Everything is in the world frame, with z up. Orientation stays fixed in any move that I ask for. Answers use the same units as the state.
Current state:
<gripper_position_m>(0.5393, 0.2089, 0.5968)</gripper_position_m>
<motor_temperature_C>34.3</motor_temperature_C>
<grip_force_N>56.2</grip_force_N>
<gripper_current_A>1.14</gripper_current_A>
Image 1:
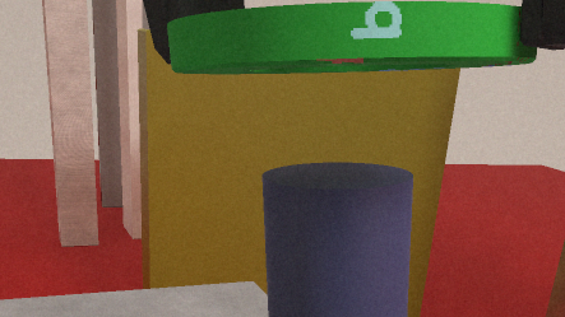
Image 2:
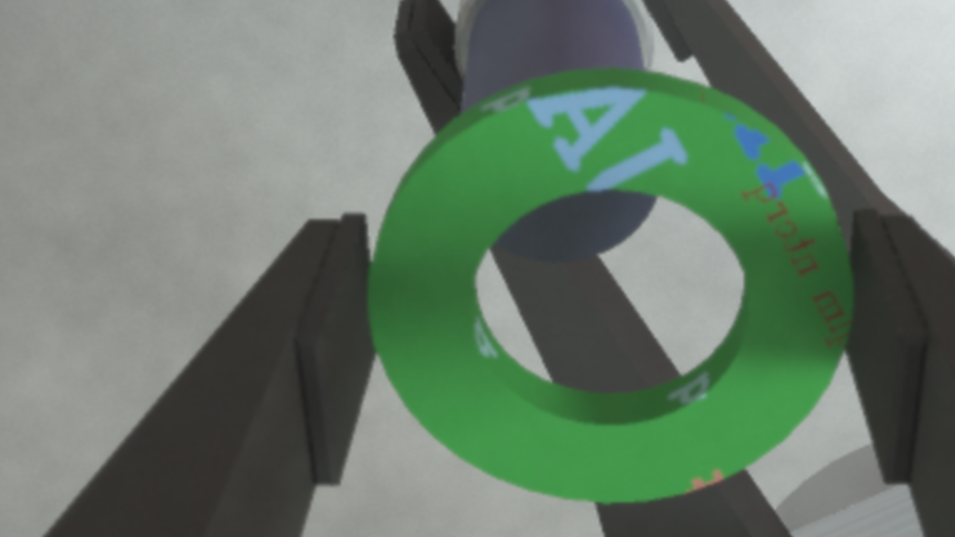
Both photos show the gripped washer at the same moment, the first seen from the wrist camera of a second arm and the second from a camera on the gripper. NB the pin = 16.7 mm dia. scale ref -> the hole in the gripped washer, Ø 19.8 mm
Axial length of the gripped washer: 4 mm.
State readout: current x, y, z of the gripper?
(0.5393, 0.2089, 0.5968)
